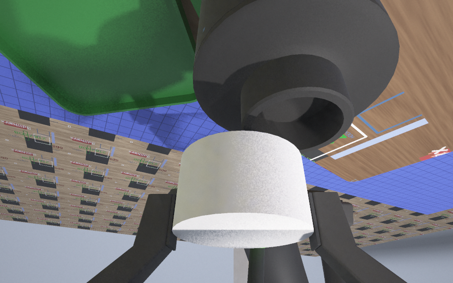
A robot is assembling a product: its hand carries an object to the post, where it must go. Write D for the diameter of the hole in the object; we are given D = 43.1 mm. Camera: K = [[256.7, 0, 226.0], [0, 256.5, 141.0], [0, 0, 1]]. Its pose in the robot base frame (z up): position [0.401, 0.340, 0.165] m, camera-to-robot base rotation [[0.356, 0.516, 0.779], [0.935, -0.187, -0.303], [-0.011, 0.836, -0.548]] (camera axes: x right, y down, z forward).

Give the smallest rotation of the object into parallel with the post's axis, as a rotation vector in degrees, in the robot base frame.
[0, 0, 0]
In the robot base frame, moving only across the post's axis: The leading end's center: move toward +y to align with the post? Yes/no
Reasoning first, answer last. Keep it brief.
Move to the right ≈ 22.7 mm, along [0.18, 0.98, 0.00]
Move away from the viewer ≈ -9.6 mm, along [0.98, -0.18, 0.00]
y: 22.7 × 0.98 + -9.6 × -0.18 = 24.0 mm
Final answer: Yes
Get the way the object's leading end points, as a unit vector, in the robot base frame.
[0.00, 0.00, -1.00]
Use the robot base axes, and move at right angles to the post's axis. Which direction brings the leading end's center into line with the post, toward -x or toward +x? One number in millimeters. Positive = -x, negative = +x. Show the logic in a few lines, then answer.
Move to the right ≈ 22.7 mm, along [0.18, 0.98, 0.00]
Move away from the viewer ≈ -9.6 mm, along [0.98, -0.18, 0.00]
x: 22.7 × 0.18 + -9.6 × 0.98 = -5.3 mm
Final answer: +5.3
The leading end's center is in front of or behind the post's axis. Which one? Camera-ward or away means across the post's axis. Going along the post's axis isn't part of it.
Behind
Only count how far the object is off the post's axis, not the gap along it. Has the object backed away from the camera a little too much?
Yes
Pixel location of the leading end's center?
[240, 164]
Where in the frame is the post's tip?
[295, 127]
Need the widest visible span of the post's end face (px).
110
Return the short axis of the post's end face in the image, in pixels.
61
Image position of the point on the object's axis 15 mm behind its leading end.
[241, 199]
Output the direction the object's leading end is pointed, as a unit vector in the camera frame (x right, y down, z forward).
[0.01, -0.84, 0.55]
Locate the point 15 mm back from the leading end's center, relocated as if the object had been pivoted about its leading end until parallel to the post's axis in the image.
[241, 199]
